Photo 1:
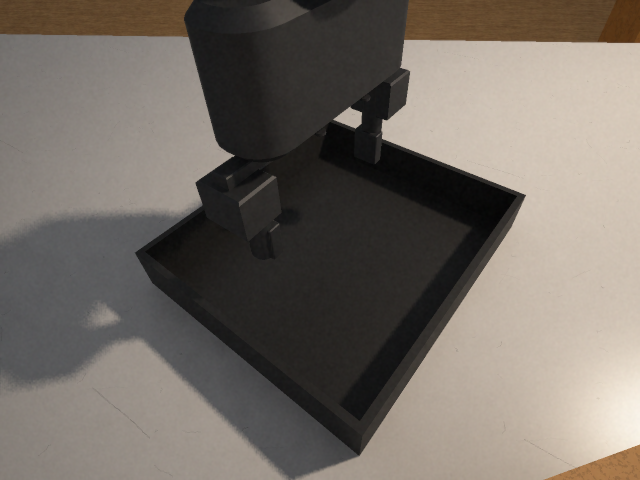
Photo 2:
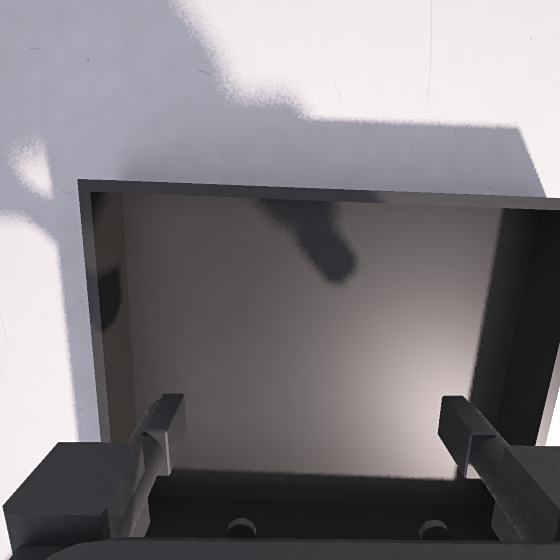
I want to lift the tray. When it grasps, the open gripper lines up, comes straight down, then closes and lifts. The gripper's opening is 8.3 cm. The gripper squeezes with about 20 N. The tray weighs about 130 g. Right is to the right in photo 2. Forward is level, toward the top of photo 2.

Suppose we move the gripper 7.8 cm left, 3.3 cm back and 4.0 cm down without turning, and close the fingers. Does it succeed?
Yes.
